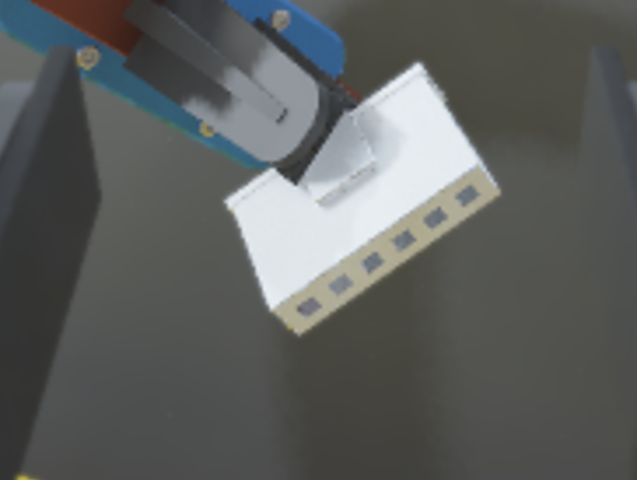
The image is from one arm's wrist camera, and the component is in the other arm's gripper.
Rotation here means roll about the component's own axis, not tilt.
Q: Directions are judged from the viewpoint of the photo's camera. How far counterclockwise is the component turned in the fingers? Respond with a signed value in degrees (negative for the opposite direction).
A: -14
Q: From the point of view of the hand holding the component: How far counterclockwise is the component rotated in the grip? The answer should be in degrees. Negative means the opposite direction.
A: 14
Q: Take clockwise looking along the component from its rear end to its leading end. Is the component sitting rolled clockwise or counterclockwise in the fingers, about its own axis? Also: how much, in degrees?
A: counterclockwise, 14 degrees
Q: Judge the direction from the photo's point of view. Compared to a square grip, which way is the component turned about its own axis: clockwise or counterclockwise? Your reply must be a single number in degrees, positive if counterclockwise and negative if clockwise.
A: -14
